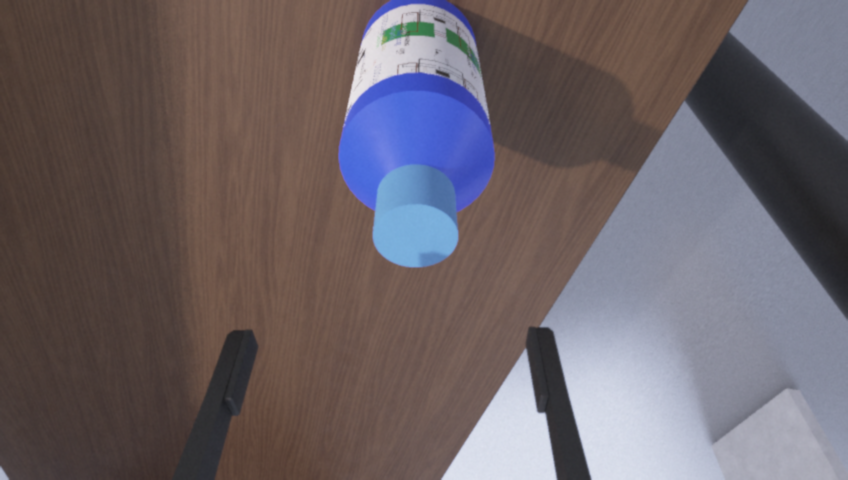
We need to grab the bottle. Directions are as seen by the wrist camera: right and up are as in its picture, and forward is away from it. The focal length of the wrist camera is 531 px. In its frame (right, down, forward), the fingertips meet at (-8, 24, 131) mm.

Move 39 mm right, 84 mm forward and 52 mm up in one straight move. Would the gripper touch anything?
Yes

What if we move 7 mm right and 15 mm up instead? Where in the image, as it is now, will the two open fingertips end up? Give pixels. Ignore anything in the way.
(285, 275) and (556, 272)

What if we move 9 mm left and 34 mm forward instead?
(263, 317) and (477, 314)
